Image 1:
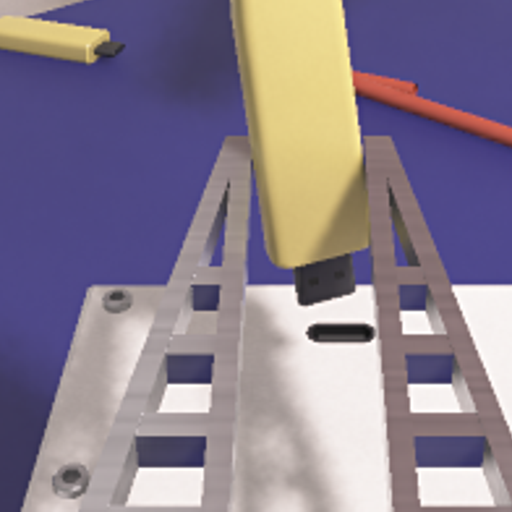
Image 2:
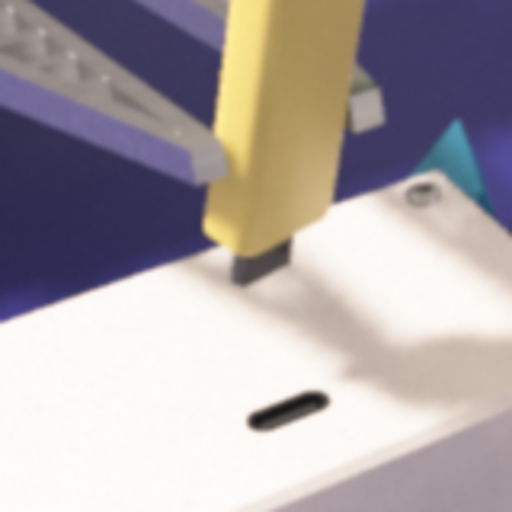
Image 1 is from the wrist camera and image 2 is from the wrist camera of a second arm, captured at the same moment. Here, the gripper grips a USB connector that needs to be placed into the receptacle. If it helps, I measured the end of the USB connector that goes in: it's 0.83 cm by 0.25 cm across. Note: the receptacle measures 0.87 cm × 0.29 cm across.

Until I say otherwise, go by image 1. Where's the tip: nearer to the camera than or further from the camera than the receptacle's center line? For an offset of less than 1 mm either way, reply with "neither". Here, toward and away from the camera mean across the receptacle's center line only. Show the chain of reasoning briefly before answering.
Image 1: tip at (327, 297), receptacle at (341, 332)
Image 2: tip at (260, 271), receptacle at (288, 411)
Let g be the gap along the axis, d the offset away from image 1's camera, and s the offset to the right in image 1
s ≈ -2.0 mm
In image 1 it looks 4.4 mm out along the axis: 0.79 g + 0.62 d = 4.4
In image 2 it looks 15.6 mm out along the axis: 0.77 g - 0.59 d - 0.24 s = 15.6
Solving: g = 12.7 mm, d = -9.1 mm
Answer: nearer
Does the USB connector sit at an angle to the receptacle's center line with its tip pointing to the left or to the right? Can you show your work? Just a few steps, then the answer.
Tip at (327, 297)
30 mm back along its center line: (297, 84)
If it were straight, that would be at (328, 95)
The difference has a component of 32.4 px to the left
At about 7.73 px/mm, that's 32.4 / 7.73 = 4.2 mm
Its back end leans asin(4.2 / 30) = 8° that way, so its tip points to the right
Answer: right
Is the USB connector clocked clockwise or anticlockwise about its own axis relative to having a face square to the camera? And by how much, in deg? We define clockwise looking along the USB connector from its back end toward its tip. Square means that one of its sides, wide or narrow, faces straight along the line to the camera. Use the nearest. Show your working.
Across its tip, its midline runs from (298, 305) to (355, 289)
Square to the camera, that would run from (297, 301) to (357, 292)
So it's rolled about 13° anticlockwise
Answer: 13° anticlockwise
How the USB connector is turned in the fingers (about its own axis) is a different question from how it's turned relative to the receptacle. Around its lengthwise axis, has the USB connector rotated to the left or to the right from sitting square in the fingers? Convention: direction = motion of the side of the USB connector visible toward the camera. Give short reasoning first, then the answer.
Across its tip, its midline runs from (298, 305) to (355, 289)
Square in the fingers, that would run from (297, 301) to (357, 293)
So it's rolled about 15° to the right
Answer: right
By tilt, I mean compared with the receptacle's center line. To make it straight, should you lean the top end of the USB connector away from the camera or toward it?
toward
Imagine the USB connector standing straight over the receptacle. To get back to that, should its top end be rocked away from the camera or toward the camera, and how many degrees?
Toward the camera, 8 degrees.
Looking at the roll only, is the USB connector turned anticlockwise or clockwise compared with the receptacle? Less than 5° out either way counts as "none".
anticlockwise
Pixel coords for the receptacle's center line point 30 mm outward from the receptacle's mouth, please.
(343, 148)
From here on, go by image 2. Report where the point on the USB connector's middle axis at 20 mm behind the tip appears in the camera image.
(281, 126)
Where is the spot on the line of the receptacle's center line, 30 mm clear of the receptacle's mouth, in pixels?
(266, 186)
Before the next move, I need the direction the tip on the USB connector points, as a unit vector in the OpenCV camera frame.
[-0.22, 0.76, 0.61]
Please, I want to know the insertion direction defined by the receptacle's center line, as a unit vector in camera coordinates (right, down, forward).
[-0.03, 0.80, 0.60]
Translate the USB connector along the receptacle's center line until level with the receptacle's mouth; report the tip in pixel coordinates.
(269, 361)
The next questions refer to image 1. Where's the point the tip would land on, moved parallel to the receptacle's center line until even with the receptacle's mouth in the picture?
(326, 376)
